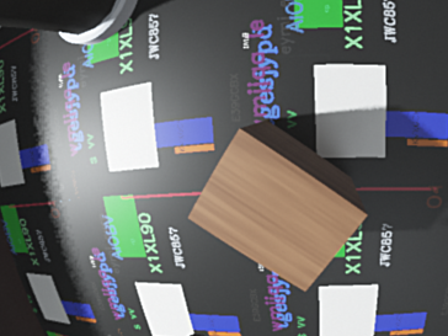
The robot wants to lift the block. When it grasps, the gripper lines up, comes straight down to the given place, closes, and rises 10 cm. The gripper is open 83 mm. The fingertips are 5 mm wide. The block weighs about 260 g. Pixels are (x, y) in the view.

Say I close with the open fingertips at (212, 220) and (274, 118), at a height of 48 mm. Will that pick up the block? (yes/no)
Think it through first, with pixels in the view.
Way in: clear.
The fingers overlap it by 42 mm from their tips.
Width at the pads: 58 mm
Once gripped, the pads press on it head-on.
Weight: about 260 g
Center of mass: (282, 193), 31 mm horizontally from the middle of where it's gripped
The pads can hold that.
Answer: yes
